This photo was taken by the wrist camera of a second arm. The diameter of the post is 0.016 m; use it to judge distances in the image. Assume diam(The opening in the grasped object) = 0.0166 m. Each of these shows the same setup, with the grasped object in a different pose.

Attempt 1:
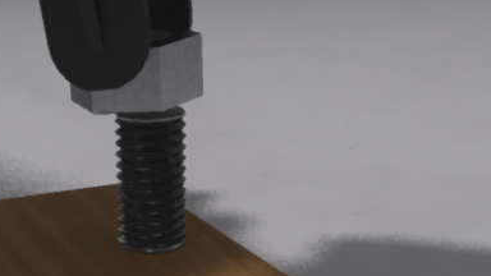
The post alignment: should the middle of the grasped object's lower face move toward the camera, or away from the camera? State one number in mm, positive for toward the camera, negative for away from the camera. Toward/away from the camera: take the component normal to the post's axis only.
0.9
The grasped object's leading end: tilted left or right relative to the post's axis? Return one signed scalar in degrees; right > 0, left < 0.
2
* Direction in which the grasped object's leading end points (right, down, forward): [0.10, 0.91, 0.39]

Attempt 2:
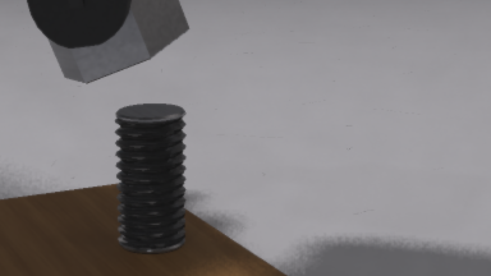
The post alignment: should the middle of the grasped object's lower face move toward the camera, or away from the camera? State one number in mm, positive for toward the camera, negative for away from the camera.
0.1
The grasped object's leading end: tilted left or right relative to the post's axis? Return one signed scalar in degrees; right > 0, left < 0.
21
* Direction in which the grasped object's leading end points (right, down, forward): [0.42, 0.84, 0.35]

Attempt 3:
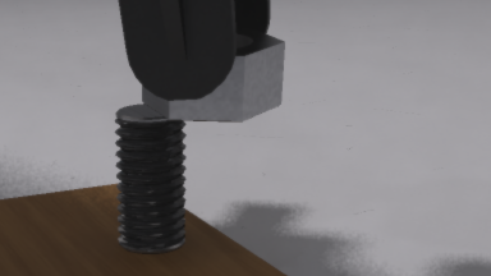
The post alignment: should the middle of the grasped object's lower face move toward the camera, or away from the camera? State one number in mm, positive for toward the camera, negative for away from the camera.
-4.7
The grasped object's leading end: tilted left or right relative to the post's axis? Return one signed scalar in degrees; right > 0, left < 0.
-1
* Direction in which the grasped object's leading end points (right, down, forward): [0.05, 0.90, 0.43]

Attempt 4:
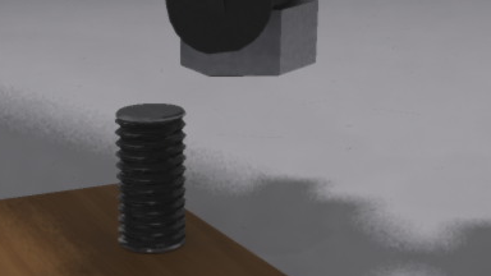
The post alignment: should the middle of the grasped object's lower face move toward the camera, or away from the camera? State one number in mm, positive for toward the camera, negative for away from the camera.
8.5
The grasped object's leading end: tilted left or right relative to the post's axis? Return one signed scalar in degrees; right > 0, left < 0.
0
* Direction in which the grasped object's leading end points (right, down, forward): [0.06, 0.92, 0.38]

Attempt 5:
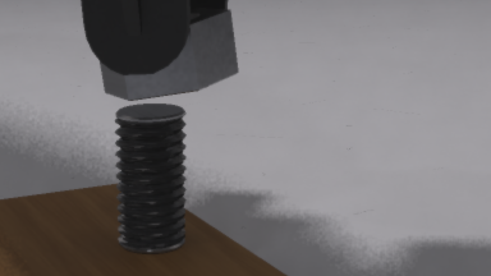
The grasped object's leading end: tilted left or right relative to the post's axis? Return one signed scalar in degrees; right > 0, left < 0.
8
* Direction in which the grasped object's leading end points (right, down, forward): [0.20, 0.92, 0.34]

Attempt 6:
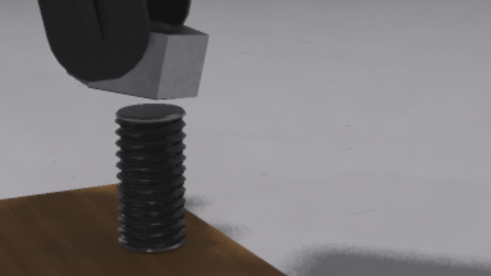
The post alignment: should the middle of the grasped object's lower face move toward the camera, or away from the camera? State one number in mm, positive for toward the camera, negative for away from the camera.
1.3
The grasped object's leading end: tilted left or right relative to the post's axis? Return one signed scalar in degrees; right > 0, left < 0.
-11
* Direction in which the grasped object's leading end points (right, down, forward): [-0.14, 0.92, 0.36]

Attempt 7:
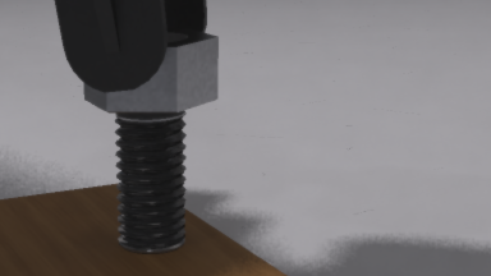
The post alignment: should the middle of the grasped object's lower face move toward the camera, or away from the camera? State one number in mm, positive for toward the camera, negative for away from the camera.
0.0
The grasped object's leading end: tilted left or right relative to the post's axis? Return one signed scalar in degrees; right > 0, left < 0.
0
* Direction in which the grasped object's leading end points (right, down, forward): [0.06, 0.93, 0.37]

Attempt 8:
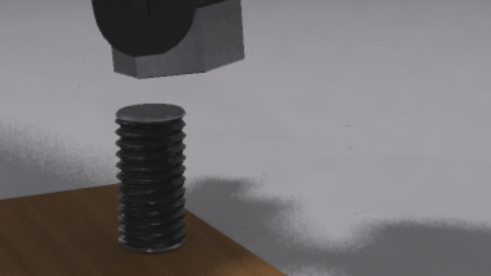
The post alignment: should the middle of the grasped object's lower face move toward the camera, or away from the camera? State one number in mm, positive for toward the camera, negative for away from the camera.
9.4
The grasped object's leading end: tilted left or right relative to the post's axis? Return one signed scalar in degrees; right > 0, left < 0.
5
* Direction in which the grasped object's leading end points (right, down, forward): [0.14, 0.93, 0.33]
